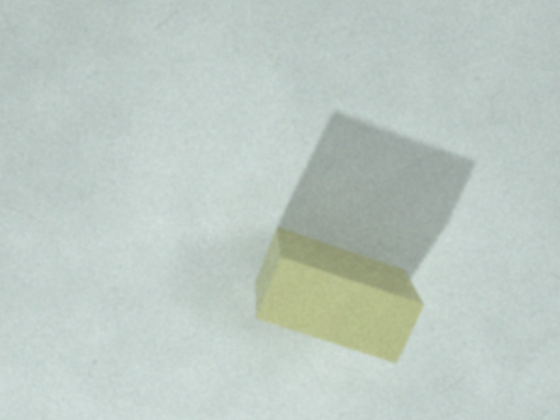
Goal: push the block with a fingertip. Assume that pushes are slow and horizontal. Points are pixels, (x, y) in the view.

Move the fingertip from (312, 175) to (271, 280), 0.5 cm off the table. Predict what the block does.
It slides, and turns counterclockwise by about 45° (seen from above).
